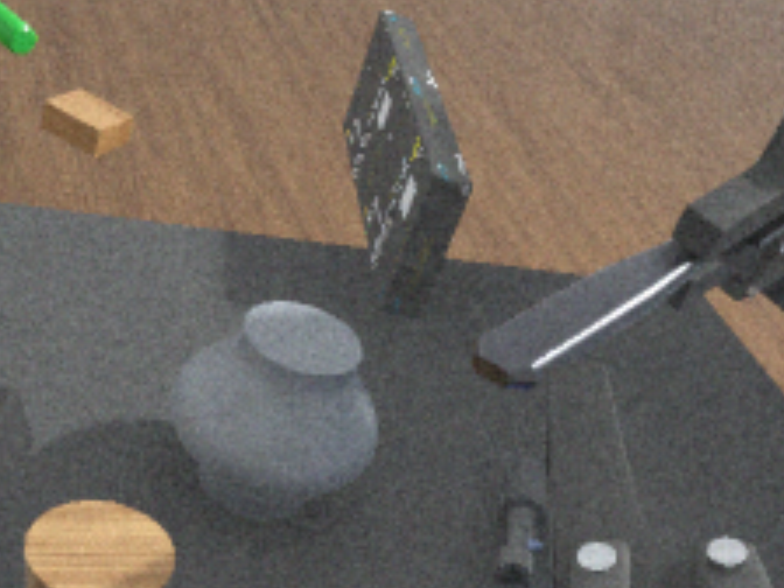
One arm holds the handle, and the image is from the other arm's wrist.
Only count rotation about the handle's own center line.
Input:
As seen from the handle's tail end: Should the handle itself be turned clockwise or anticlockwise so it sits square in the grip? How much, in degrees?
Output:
Anticlockwise, 15.2°
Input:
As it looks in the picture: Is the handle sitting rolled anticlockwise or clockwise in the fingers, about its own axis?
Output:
Anticlockwise
